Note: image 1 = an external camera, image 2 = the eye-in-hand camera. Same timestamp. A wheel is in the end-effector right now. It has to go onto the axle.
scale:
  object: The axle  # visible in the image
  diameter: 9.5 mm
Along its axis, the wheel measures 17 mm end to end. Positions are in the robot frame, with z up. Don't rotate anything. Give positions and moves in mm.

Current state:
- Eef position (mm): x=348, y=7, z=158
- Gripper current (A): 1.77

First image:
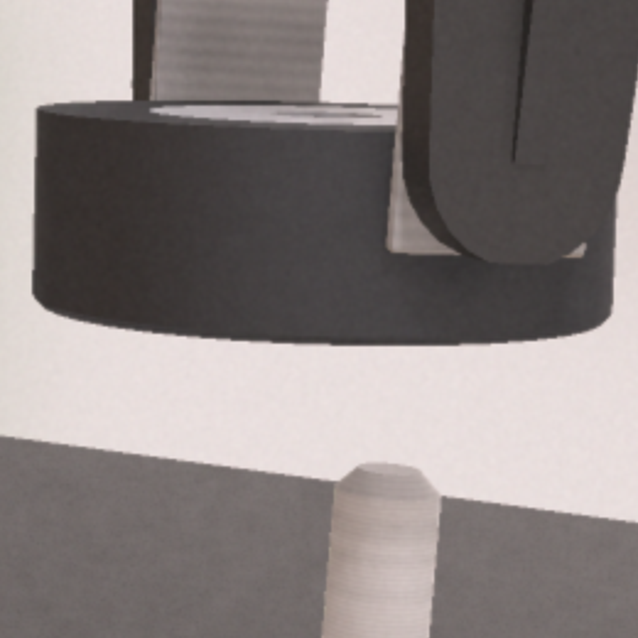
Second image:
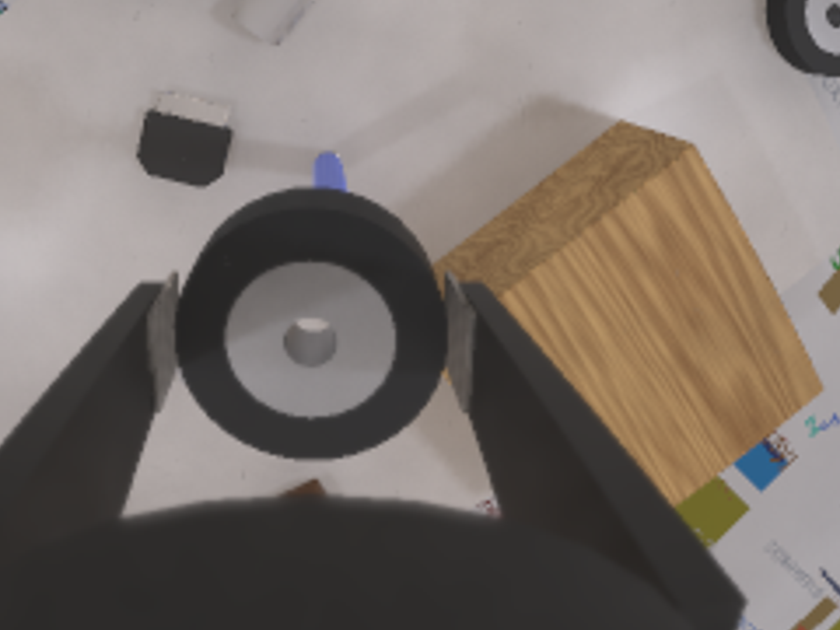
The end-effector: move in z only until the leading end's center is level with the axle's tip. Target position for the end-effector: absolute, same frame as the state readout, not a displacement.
x=348, y=7, z=145
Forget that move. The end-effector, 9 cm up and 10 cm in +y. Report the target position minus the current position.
x=0, y=100, z=90
